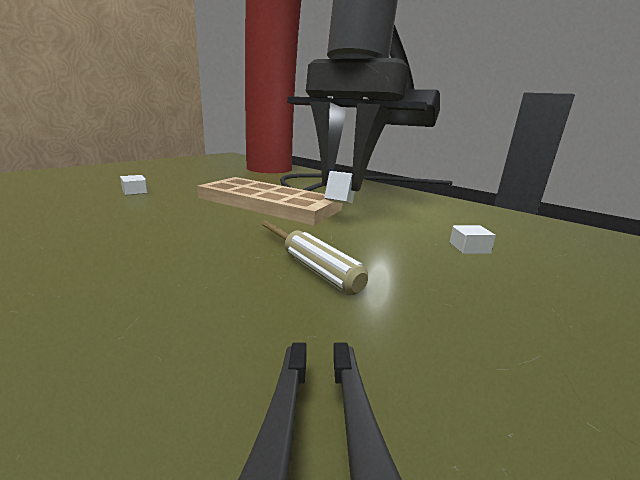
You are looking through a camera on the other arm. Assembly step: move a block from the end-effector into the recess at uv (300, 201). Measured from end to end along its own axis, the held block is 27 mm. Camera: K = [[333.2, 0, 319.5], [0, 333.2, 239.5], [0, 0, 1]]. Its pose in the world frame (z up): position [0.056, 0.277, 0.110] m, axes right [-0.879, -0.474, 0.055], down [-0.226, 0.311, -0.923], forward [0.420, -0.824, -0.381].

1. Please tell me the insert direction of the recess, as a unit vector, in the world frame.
[0.00, 0.00, -1.00]
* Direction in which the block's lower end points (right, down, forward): [-0.20, 0.98, 0.03]
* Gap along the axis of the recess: 8 mm

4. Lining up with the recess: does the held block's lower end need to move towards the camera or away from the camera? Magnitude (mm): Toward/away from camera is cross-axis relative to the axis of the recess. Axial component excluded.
Hard to tell from this view: somewhere between 13 mm away and 28 mm away. I'd look again from closer, or from another side.
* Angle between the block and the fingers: 13°

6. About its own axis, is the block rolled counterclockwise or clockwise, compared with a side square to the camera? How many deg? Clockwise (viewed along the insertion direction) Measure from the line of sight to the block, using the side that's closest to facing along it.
Clockwise, 23°

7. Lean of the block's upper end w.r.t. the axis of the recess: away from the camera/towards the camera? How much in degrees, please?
Away, 20°

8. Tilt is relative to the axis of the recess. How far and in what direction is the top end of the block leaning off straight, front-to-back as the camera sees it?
20° away from the camera

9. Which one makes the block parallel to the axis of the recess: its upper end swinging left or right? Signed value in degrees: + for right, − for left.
-8

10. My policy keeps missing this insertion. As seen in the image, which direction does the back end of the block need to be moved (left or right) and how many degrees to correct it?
Left, 8 degrees
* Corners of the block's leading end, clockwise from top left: [325, 198], [345, 202], [350, 204], [331, 201]

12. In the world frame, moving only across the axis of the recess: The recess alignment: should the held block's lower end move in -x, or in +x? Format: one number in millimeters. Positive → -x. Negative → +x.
-43

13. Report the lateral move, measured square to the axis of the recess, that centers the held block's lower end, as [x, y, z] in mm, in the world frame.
[42.9, 0.1, 0.0]

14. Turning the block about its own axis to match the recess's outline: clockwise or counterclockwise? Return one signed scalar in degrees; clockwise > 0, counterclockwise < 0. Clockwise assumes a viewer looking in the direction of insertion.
0

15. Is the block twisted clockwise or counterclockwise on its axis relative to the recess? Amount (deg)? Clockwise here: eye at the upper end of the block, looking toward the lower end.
0°
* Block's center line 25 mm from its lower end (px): [343, 176]

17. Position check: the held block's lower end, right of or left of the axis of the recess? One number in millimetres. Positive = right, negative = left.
+38

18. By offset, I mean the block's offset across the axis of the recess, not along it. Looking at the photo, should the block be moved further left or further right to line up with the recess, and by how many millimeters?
Further left, 38 mm
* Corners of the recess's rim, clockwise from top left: [282, 201], [294, 197], [316, 202], [306, 206]
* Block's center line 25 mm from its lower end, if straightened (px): [340, 176]
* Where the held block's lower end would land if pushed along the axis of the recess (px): [337, 209]
